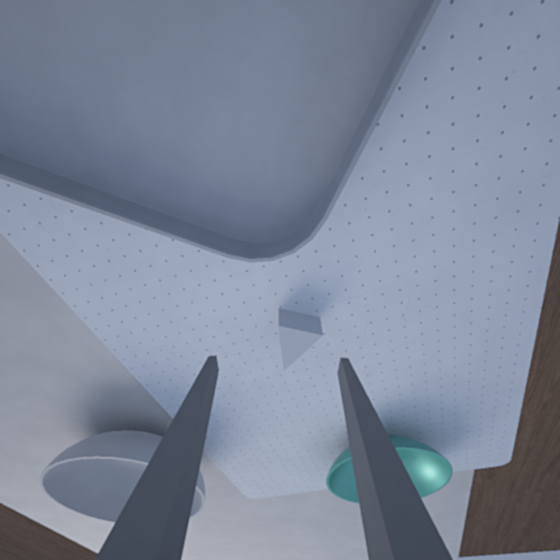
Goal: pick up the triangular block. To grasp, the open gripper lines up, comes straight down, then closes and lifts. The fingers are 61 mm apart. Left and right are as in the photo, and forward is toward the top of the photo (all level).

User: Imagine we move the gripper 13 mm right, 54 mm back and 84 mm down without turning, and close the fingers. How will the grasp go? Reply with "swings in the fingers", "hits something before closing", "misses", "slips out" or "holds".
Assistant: holds

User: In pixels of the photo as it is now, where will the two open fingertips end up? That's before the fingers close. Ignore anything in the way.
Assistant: [259, 328] and [331, 329]
